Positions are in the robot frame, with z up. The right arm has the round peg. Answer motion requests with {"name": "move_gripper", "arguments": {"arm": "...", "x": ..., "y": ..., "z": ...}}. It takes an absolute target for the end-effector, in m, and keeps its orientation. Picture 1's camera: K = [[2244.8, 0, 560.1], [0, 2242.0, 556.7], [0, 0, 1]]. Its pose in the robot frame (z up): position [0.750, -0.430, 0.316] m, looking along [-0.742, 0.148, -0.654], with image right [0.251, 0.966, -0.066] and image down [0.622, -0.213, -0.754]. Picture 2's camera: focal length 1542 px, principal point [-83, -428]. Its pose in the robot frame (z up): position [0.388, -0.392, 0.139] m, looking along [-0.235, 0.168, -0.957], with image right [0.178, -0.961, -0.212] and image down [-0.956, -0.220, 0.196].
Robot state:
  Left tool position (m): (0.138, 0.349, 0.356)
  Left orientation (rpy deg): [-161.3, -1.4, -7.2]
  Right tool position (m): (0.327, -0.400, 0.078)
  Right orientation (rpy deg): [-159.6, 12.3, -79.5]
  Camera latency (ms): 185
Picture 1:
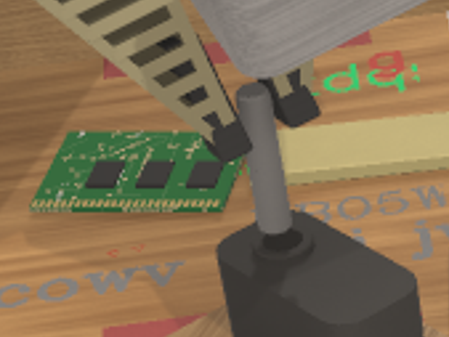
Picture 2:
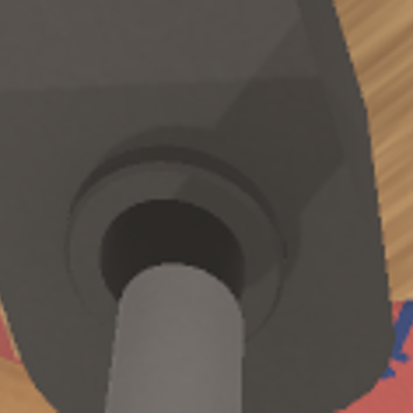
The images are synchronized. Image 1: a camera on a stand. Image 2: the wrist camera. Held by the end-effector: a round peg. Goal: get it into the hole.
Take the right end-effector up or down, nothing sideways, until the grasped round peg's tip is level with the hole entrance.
{"name": "move_gripper", "arguments": {"arm": "right", "x": 0.327, "y": -0.400, "z": 0.075}}
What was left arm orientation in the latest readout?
[-161.3, -1.4, -7.2]
